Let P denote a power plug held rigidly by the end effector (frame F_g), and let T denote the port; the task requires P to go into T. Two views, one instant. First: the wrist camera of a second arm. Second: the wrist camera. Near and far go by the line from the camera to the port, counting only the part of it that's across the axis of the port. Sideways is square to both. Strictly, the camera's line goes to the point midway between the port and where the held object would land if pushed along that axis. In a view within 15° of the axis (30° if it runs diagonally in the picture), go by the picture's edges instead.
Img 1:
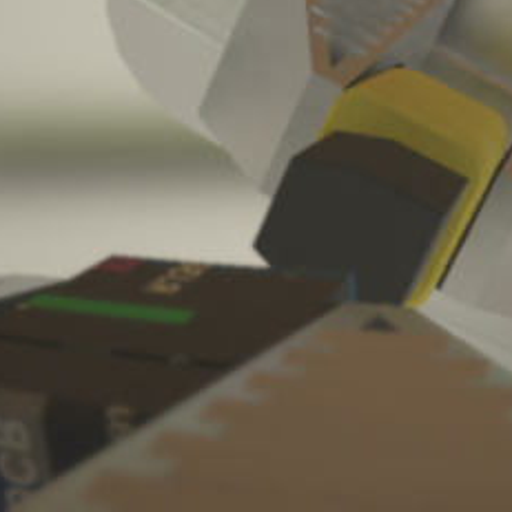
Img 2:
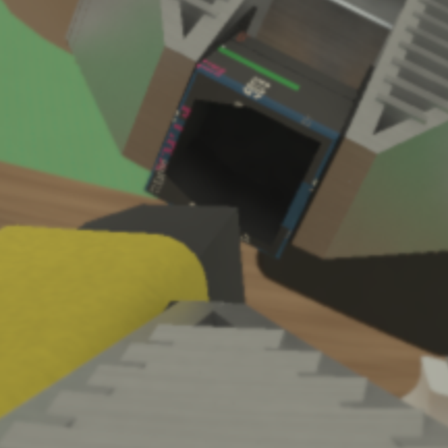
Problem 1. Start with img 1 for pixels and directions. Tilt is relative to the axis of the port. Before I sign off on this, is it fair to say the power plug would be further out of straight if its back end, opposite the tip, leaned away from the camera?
Yes

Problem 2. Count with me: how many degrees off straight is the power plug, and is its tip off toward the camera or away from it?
2 degrees, toward the camera.

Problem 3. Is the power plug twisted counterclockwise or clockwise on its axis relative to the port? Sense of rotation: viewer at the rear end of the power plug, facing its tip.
Counterclockwise
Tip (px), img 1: (340, 242)
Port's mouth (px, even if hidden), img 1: (242, 378)
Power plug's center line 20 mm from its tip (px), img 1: (388, 193)
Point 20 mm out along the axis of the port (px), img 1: (327, 290)
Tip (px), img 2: (166, 275)
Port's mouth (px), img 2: (236, 166)
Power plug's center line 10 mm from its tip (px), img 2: (129, 322)
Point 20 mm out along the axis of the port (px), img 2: (191, 230)
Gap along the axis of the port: 24.6 mm
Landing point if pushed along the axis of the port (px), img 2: (226, 188)
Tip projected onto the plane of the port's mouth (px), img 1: (236, 338)

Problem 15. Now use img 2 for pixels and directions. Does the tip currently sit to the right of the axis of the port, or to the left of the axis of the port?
Left
